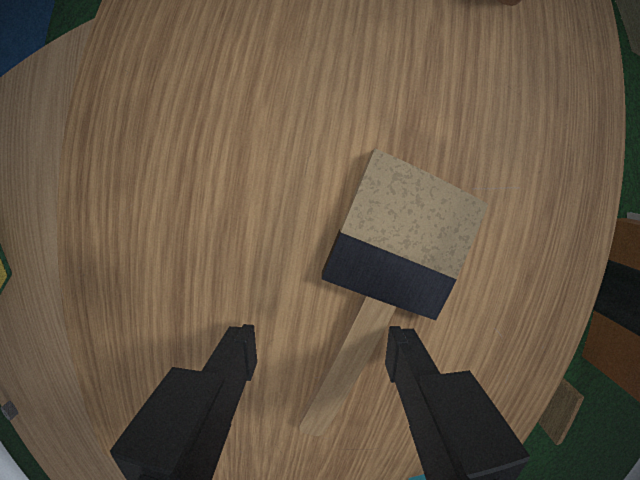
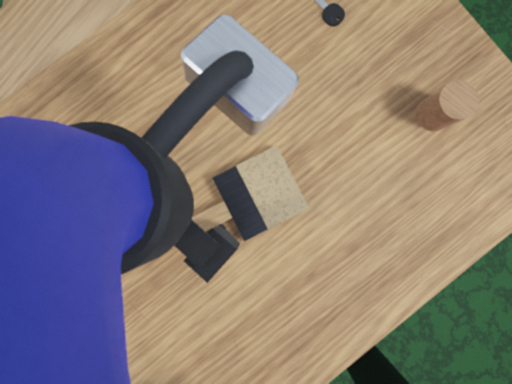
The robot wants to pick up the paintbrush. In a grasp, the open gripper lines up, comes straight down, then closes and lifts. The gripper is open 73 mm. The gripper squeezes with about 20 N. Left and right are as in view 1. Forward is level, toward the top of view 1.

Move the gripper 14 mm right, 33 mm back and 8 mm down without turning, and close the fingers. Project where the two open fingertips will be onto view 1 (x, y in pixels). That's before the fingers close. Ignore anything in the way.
[285, 383] and [401, 381]

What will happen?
It's held firmly, and lifts cleanly.

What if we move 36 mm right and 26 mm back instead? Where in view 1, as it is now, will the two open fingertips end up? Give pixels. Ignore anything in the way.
[320, 382] and [439, 376]
